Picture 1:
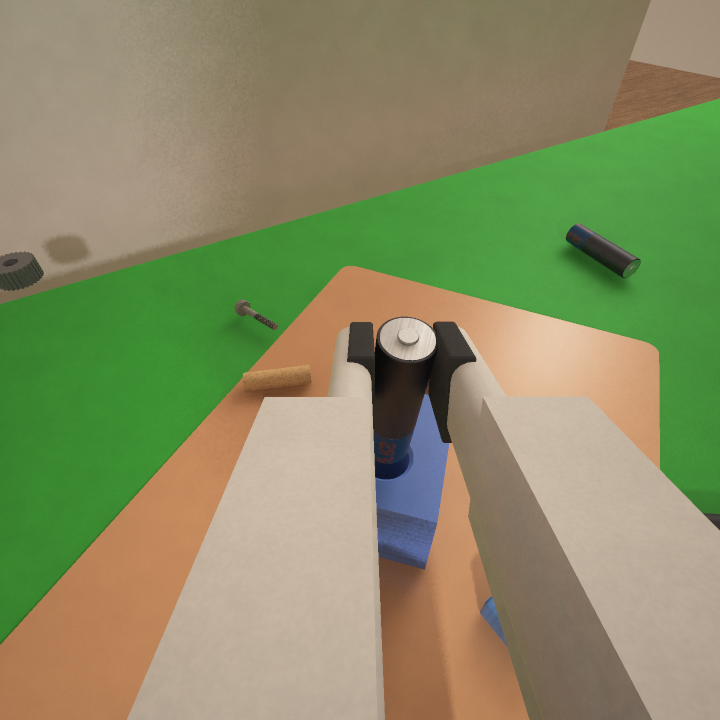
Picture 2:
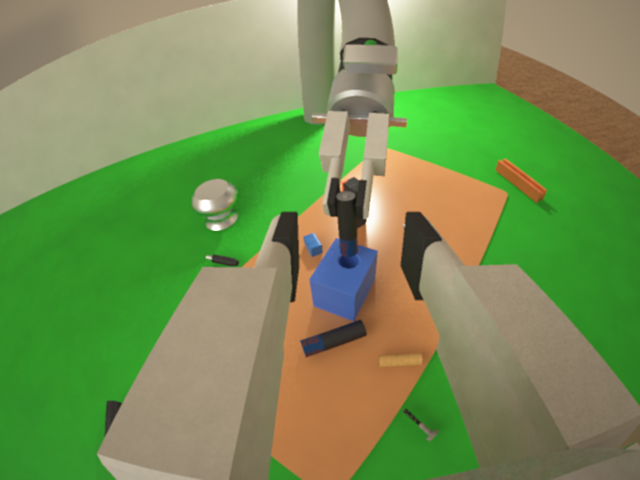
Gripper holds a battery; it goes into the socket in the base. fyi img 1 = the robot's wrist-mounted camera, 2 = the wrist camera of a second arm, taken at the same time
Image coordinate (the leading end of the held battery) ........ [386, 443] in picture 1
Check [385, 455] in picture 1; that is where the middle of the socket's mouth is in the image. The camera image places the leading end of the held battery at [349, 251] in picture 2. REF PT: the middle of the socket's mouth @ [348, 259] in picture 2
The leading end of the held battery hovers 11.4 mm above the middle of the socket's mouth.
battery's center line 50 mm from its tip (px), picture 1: [401, 369]
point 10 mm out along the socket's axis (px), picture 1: [386, 442]
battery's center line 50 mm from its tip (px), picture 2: [346, 209]
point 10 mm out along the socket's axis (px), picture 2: [348, 253]
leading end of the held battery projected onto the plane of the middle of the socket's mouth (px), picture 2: [349, 258]
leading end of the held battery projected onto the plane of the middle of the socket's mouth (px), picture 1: [385, 458]

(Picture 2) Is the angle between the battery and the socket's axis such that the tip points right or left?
right

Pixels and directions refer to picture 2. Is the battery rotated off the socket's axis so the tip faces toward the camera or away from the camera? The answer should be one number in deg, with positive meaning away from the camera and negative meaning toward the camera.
-7

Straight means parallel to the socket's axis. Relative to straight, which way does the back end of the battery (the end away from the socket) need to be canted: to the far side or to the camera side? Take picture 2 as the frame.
Camera side

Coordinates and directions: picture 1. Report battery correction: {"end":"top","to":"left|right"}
{"end":"top","to":"left"}
